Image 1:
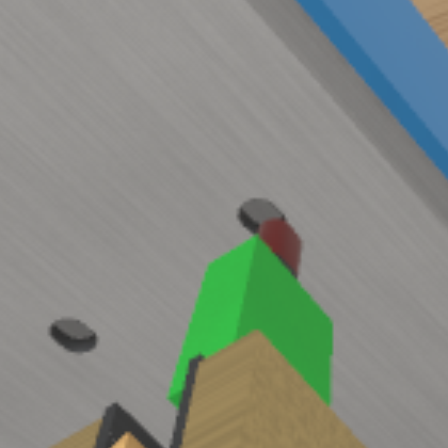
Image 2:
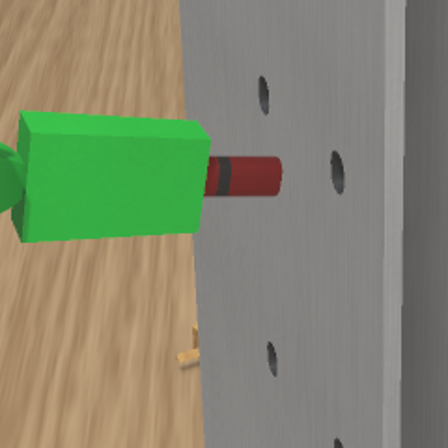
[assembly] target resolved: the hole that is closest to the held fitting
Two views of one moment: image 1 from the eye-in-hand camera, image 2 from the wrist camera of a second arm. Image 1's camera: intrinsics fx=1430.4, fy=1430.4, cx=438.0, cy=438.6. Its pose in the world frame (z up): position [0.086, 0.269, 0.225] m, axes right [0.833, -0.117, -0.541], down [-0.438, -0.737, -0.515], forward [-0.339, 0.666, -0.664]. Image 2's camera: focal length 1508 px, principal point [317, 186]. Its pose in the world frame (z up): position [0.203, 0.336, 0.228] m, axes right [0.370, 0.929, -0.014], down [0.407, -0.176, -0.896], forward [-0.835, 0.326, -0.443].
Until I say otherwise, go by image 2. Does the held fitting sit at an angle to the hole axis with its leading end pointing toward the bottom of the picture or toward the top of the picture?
Down
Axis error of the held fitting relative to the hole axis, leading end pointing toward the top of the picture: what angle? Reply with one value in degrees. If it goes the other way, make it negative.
-10
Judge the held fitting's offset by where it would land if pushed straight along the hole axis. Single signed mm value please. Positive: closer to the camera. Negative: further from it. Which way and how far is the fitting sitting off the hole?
6.4
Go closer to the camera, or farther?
Farther.
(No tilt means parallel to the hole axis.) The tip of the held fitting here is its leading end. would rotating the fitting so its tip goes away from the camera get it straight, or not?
no
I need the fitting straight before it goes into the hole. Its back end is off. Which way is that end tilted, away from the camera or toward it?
Toward the camera.
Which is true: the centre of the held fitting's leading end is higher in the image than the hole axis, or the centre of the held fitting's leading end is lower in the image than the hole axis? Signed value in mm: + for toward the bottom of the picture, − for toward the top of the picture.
-1.0
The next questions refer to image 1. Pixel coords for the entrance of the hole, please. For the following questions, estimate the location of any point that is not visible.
[262, 218]
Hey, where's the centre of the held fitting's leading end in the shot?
[280, 237]
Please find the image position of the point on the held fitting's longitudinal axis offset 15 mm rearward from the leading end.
[268, 311]
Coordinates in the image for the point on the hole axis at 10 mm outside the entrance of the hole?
[265, 271]
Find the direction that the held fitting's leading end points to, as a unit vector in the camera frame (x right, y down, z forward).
[0.00, -0.64, 0.77]
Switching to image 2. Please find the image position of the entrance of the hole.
[337, 172]
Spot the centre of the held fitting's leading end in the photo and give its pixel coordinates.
[276, 176]
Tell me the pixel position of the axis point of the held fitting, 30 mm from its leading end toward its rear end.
[64, 176]
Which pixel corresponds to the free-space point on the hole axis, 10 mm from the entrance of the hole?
[273, 184]
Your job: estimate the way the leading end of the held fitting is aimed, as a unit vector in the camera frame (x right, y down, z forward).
[0.92, 0.00, 0.38]
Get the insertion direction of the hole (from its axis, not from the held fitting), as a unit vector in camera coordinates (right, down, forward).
[0.93, -0.18, 0.33]
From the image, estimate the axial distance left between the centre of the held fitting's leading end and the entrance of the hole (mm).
11.4 mm
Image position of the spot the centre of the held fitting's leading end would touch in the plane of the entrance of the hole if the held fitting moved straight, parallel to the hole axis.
[351, 162]
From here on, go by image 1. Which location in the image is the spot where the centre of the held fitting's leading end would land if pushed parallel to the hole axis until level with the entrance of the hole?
[276, 178]
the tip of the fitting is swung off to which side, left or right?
right
